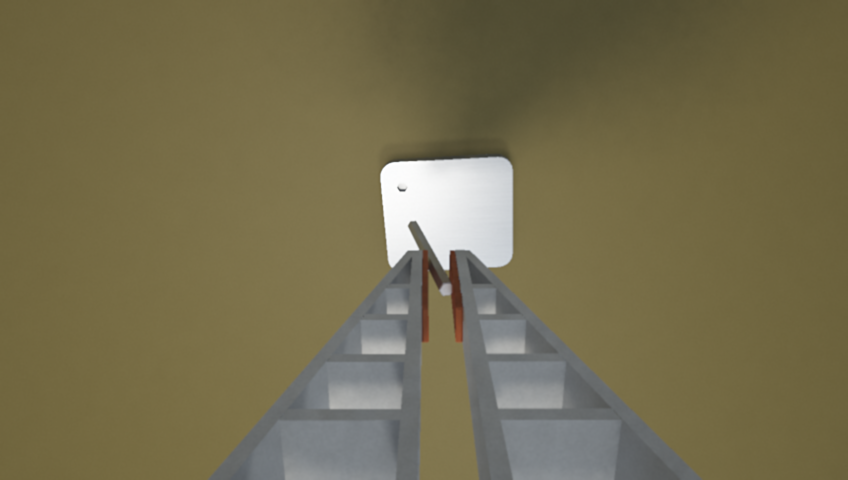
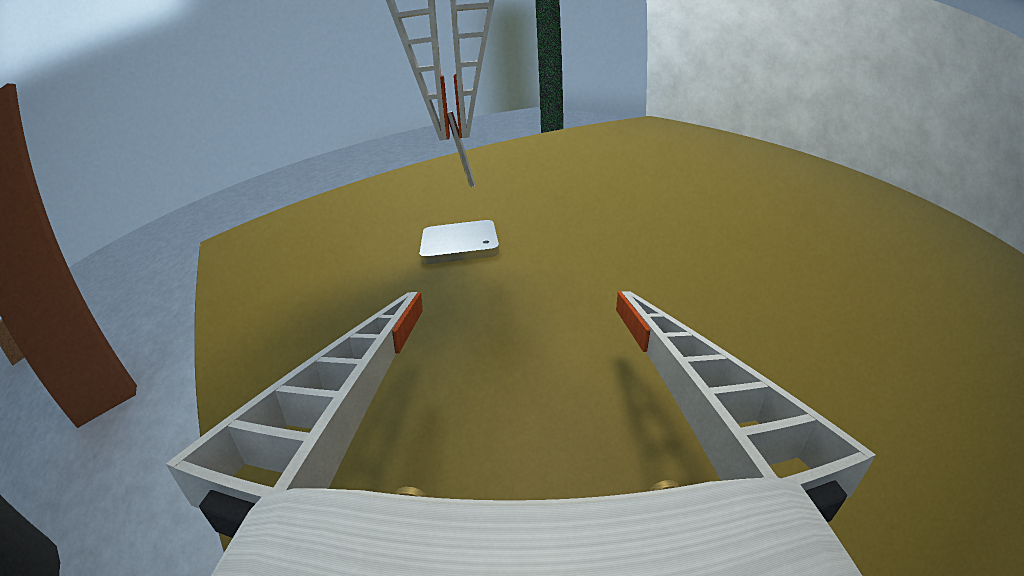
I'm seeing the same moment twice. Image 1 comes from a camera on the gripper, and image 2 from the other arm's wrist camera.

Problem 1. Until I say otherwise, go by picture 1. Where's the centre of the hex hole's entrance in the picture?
(402, 187)

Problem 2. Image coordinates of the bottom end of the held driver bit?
(413, 225)

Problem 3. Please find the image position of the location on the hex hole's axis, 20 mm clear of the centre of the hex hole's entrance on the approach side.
(400, 201)

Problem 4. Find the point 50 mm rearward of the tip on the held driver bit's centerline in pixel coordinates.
(444, 284)

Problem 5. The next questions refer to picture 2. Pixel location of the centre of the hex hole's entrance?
(485, 242)

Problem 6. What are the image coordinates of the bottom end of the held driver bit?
(472, 186)

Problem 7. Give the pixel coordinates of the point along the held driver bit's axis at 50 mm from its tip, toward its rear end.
(450, 116)

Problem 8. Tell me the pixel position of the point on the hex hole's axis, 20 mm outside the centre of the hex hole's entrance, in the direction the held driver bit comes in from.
(483, 216)

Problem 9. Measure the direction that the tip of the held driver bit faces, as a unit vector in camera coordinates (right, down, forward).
[0.25, 0.80, 0.54]

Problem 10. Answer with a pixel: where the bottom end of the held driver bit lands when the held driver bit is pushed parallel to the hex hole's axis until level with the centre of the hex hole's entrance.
(478, 241)

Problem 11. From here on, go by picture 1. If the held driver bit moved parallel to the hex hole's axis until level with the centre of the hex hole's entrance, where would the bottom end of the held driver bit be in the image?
(414, 191)

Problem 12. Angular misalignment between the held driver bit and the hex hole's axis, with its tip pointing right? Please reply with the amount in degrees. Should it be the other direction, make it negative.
-11

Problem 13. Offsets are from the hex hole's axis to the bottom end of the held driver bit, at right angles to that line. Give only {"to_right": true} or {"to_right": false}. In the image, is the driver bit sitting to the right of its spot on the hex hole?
{"to_right": true}

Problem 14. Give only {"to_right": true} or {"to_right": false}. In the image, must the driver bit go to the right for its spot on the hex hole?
{"to_right": false}

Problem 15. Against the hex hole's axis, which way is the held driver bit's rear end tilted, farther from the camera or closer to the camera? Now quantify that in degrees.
Closer, 1°

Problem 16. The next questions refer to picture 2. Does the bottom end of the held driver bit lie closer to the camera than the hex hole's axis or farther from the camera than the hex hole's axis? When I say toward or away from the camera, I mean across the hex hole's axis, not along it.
Farther
